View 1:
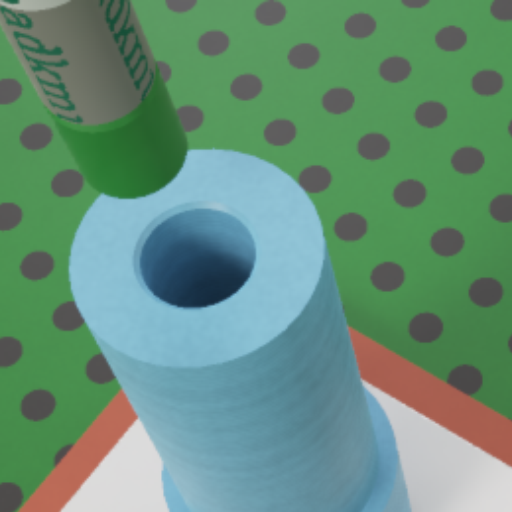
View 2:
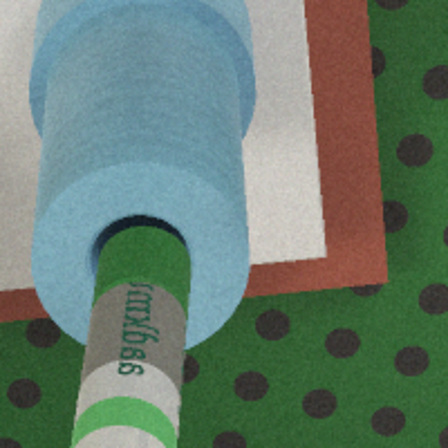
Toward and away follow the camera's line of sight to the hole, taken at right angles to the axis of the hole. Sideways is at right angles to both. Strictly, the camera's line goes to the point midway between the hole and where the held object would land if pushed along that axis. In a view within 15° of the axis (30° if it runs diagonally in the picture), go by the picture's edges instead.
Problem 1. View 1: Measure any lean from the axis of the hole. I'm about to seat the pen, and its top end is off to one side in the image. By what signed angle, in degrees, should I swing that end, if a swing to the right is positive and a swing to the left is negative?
2°
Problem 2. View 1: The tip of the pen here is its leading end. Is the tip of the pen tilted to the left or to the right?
The tip is tilted to the right.
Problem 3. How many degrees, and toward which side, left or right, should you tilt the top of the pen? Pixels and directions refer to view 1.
2 degrees, right
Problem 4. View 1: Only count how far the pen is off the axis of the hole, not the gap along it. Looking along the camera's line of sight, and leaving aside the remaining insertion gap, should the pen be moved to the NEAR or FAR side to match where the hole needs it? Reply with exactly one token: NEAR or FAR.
NEAR
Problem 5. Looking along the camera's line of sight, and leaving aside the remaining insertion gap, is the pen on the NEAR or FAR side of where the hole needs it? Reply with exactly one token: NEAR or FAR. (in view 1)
FAR
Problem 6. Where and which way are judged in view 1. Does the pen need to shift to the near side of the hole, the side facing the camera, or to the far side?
near
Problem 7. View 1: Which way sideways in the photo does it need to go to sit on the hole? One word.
right
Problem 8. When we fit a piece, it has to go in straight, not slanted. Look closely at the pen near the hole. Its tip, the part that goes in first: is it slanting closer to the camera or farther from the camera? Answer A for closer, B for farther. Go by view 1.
B
